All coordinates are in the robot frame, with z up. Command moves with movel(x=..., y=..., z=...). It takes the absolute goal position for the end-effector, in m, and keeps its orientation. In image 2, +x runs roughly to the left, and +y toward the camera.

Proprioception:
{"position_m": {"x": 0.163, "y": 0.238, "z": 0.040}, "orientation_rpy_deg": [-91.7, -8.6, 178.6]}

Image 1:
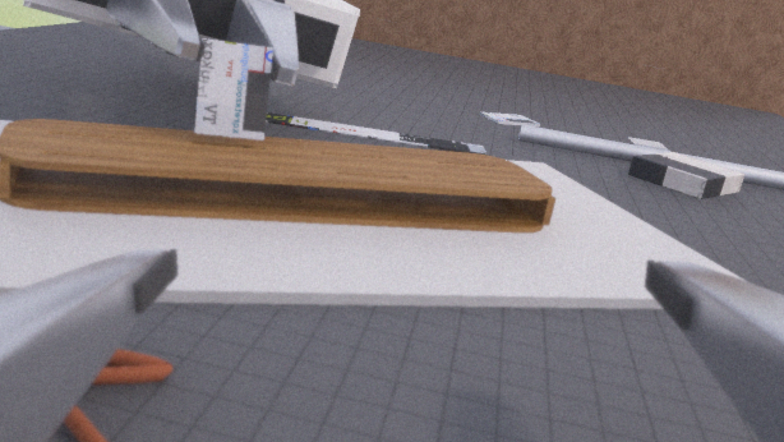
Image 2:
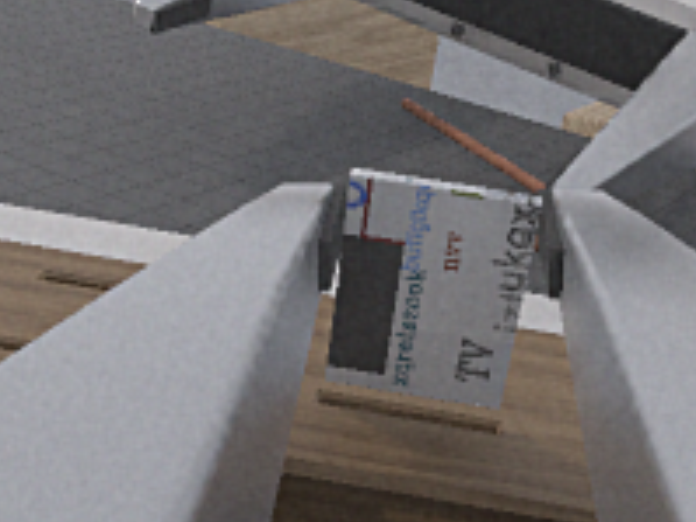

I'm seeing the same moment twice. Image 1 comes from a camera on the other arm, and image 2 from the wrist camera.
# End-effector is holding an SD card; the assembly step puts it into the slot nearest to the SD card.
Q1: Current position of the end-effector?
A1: {"x": 0.163, "y": 0.238, "z": 0.040}
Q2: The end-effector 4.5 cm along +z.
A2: movel(x=0.163, y=0.238, z=0.085)
